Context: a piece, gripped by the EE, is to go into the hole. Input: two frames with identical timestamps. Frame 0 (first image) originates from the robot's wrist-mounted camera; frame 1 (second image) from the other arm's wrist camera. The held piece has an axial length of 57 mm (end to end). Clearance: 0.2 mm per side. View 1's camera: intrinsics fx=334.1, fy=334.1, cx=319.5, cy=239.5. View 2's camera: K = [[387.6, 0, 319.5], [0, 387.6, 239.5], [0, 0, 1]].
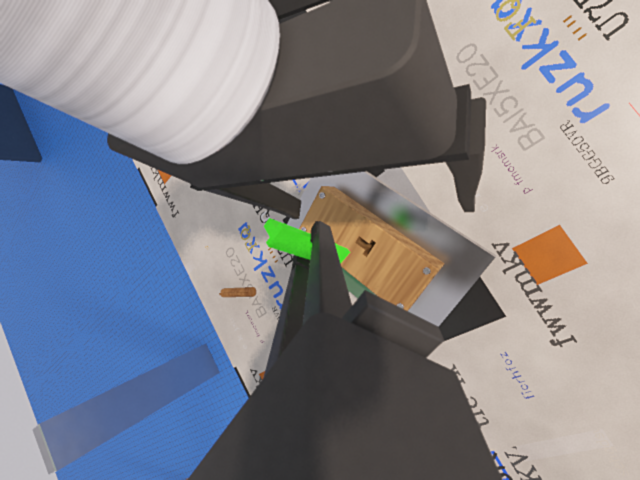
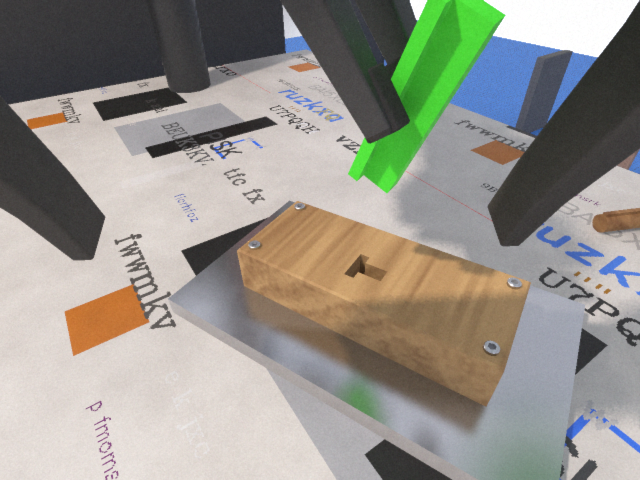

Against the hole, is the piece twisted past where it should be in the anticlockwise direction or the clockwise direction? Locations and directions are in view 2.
clockwise

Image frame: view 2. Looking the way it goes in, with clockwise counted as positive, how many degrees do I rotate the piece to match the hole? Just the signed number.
-4.7

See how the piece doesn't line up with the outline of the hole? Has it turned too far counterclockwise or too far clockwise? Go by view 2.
clockwise

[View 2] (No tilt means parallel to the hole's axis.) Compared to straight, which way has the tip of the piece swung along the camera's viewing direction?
Away from the camera

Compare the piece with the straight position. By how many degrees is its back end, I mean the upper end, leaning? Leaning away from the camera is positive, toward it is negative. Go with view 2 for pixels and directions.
-18.7°

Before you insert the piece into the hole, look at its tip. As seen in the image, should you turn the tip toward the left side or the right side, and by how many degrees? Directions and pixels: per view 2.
The right side, 17.0 degrees

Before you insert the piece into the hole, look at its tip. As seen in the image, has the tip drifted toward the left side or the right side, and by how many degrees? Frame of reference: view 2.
The left side, 17.0 degrees
